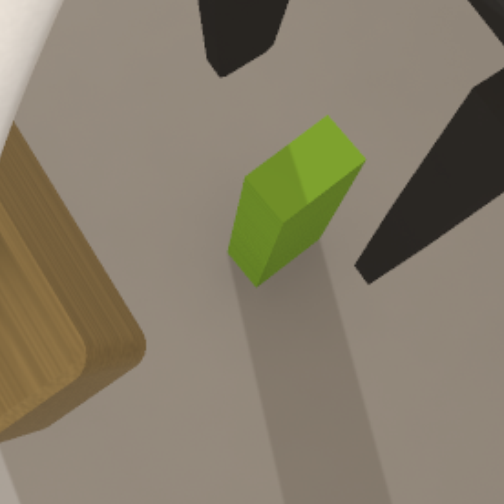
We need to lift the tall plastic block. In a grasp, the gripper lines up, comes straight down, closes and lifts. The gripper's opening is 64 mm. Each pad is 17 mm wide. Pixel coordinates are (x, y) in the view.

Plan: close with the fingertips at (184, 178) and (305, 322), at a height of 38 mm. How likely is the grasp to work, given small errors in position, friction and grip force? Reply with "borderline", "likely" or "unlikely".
likely
